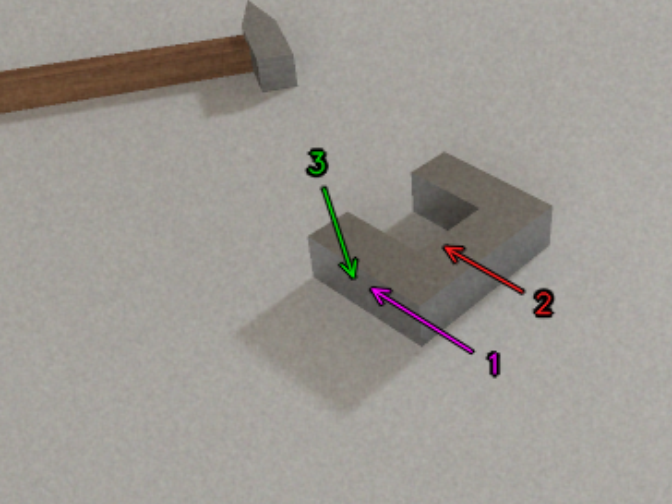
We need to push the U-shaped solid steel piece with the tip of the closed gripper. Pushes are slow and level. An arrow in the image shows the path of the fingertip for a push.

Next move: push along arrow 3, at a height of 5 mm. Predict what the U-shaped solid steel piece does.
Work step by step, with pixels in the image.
The push goes from (324, 188) to (353, 276).
In the image, it goes mostly down.
The center of mass is at (442, 245). Projected to the push's height, it's at (442, 257).
The push's line passes left of the center of mass.
Pushing down, left of the center of mass, turns it counterclockwise.
Answer: It slides, and turns counterclockwise by about 40° (seen from above).
